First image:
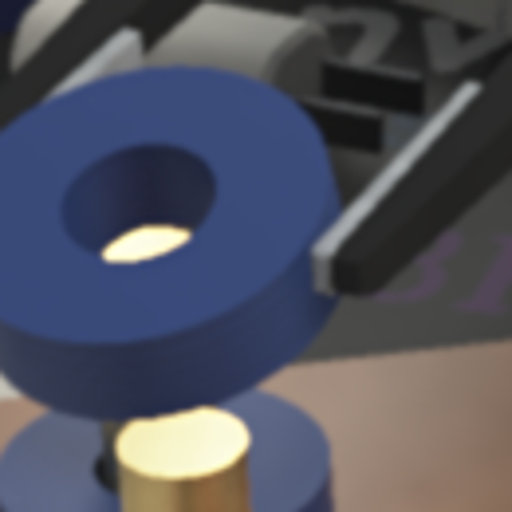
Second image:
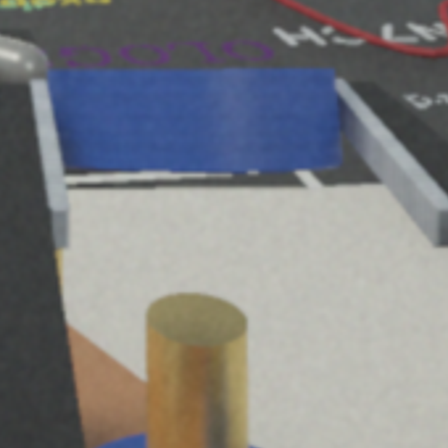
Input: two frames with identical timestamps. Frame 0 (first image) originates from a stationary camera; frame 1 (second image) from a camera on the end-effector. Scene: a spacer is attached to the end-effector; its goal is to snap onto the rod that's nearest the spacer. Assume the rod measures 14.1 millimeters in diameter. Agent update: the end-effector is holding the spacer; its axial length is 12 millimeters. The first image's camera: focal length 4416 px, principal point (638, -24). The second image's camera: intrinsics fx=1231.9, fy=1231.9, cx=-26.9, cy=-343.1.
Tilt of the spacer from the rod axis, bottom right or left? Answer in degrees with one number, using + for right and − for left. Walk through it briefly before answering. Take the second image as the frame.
Bottom at (193, 162)
10 mm back along its center line: (188, 87)
If it were straight, that would be at (193, 91)
The difference has a component of 4.2 px left
At about 7.18 px/mm, that's 4.2 / 7.18 = 0.6 mm
Its tail end leans asin(0.6 / 10) = 3° that way, so its bottom points right
Final answer: 3
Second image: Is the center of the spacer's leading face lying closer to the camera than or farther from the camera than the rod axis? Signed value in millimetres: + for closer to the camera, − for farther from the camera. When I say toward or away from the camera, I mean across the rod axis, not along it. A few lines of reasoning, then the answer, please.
The second image: bottom at (193, 162), rod at (196, 318)
The first image: bottom at (162, 281), rod at (181, 442)
Let g be the gap along the axis, d the offset away from the second image's camera, and s the offset to the right in the second image
s ≈ -0.4 mm
In the second image it looks 19.3 mm out along the axis: 0.89 g + 0.46 d = 19.3
In the first image it looks 17.2 mm out along the axis: 0.86 g - 0.4 d + 0.32 s = 17.2
Solving: g = 20.9 mm, d = 1.6 mm
Final answer: -1.6
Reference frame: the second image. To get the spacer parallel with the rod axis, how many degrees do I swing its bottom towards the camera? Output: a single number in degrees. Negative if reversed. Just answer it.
-18
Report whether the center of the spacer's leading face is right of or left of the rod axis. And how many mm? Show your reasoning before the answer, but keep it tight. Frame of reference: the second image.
Bottom at (193, 162), rod at (196, 318)
Gap along the axis ≈ 20.9 mm
Pushed straight on, it lands at (193, 311)
Its miss has a component of 2.9 px left
Scale that way ≈ 7.3 px/mm
Offset = 2.9 / 7.3 = 0.4 mm
Final answer: 0.4 mm left
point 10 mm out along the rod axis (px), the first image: (175, 362)
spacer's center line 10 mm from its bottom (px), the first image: (143, 215)
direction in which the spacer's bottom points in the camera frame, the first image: [0.13, 0.73, 0.67]
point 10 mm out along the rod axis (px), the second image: (196, 246)
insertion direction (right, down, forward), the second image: [0.00, 1.00, 0.00]
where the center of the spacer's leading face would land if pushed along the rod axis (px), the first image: (175, 449)
